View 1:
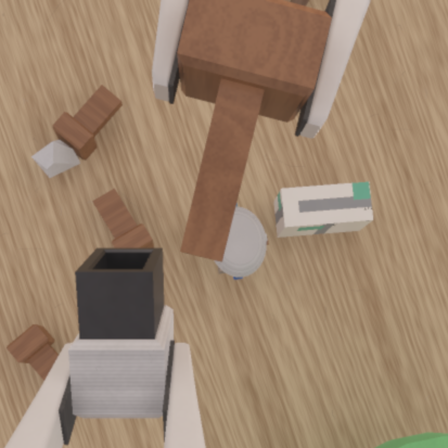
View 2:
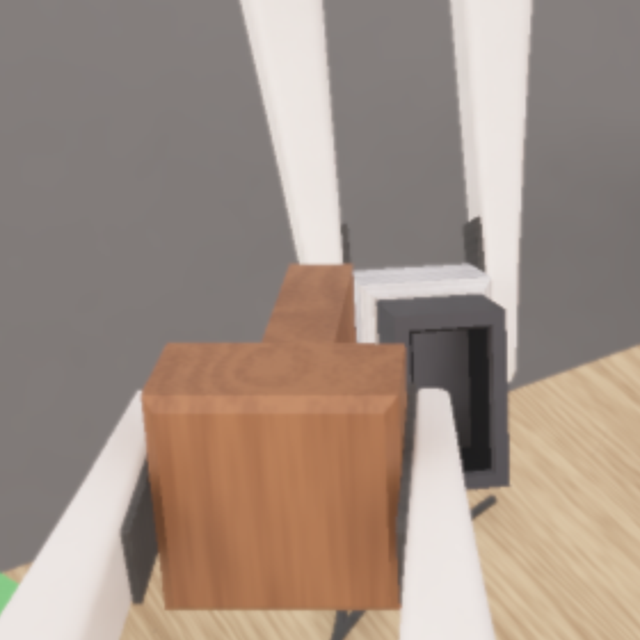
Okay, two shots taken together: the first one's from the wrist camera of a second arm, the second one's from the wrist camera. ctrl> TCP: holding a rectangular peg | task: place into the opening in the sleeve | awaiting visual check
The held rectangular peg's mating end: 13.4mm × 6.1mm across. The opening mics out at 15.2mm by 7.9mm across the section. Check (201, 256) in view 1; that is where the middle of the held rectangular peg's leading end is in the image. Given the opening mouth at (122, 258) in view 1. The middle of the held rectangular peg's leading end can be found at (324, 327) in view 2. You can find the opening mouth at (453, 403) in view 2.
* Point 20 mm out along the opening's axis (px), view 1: (116, 131)
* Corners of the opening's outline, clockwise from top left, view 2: (413, 334), (488, 329), (492, 470), (418, 477)
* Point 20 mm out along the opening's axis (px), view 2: (502, 455)
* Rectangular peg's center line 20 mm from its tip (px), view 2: (300, 420)
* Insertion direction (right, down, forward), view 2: [-0.25, -0.20, 0.95]
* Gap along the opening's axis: 2.3 mm
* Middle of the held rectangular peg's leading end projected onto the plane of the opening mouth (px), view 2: (321, 323)
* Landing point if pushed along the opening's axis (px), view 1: (201, 271)

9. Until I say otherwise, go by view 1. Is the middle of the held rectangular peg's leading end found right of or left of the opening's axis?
Right

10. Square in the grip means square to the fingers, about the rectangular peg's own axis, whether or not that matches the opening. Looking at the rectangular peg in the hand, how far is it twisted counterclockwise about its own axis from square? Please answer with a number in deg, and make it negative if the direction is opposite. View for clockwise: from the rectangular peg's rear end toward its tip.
0

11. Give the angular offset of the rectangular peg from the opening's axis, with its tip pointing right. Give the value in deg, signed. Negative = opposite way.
-15

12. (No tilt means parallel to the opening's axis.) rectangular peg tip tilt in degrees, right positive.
-15

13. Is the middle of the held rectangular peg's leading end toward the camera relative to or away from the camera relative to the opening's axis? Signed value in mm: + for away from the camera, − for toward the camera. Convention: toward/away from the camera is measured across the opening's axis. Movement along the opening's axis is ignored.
-10.5

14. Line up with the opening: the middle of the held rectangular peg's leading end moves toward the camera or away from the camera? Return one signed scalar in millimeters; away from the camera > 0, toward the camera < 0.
10.5

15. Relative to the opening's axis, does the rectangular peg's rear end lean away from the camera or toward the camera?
Away

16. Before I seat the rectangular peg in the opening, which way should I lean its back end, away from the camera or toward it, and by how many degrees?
Toward the camera, by 11 degrees.
